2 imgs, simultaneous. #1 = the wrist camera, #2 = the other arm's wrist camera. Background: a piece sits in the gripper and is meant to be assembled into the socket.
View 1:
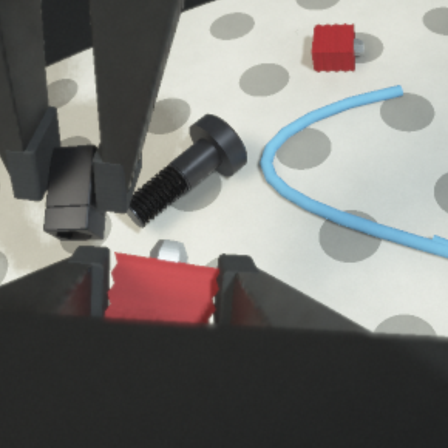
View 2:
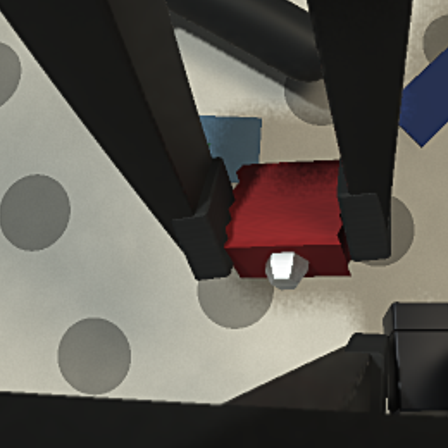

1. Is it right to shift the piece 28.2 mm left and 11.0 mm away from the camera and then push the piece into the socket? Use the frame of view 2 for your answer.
No. That move goes the wrong way. Tilt the piece's rear end 6.8 degrees left and 6.5 degrees toward the camera, pivoting on its tip. Twist it 17.5 degrees counterclockwise, as seen from its rear end. Shift the piece 28.2 mm right and 11.0 mm away from the camera. Then guide it straight in.
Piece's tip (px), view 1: (171, 241)
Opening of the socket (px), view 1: (73, 235)
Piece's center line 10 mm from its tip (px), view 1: (164, 281)
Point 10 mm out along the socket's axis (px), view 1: (70, 272)
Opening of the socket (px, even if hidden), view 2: (415, 310)
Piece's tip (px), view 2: (284, 284)
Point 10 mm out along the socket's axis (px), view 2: (413, 268)
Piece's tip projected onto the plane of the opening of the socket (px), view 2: (284, 300)
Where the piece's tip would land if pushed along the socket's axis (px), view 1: (172, 226)
